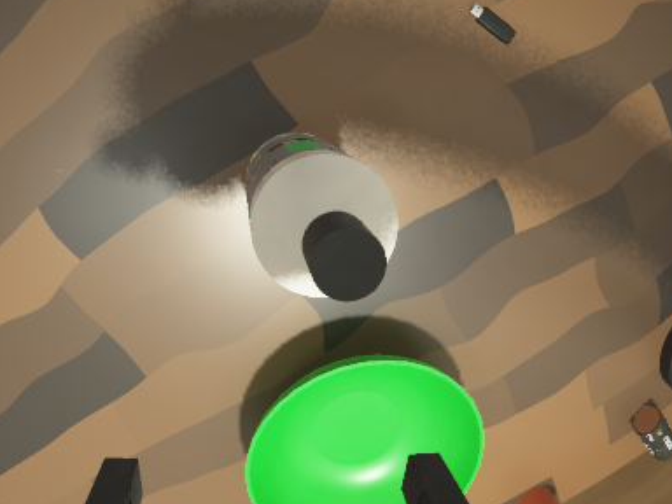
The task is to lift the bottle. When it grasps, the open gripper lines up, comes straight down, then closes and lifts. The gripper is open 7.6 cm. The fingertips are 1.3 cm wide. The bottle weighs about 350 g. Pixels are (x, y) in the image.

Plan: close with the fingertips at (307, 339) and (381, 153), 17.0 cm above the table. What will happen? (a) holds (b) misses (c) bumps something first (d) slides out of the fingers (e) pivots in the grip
a
